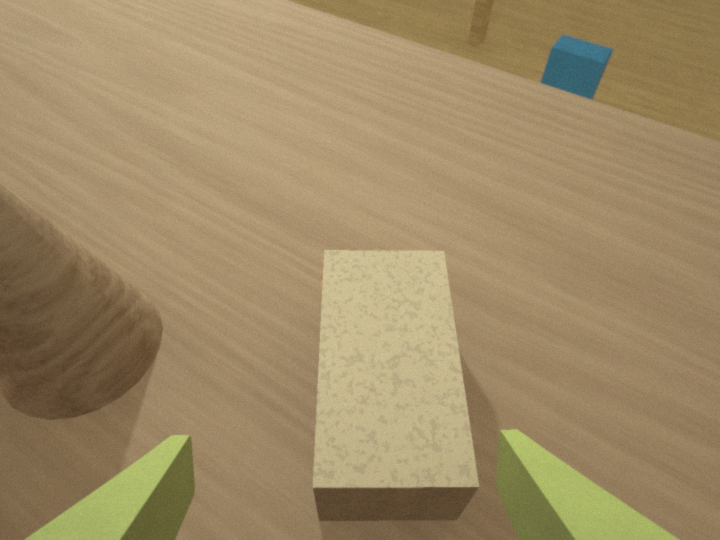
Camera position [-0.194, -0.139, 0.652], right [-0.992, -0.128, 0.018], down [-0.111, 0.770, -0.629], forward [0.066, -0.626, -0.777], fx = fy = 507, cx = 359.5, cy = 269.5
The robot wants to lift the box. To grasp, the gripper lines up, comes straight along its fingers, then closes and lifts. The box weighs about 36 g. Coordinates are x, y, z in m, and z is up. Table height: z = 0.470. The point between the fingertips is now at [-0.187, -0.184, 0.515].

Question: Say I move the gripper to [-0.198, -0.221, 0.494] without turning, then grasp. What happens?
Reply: It's held firmly, and lifts cleanly.

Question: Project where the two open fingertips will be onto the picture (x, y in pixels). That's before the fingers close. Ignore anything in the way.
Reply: [276, 376] and [511, 373]

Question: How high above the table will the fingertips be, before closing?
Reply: 0.024 m

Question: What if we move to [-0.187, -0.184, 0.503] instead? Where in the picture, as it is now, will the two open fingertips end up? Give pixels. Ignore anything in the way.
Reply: [203, 477] and [487, 472]
